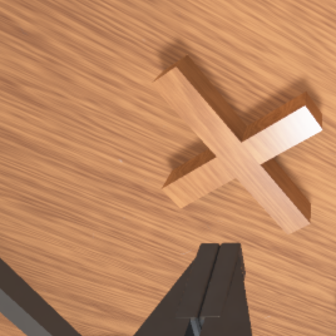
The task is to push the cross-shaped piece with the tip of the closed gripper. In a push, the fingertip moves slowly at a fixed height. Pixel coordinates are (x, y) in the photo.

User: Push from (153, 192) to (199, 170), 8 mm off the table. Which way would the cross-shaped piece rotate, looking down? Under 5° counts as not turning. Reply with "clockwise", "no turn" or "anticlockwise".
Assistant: no turn
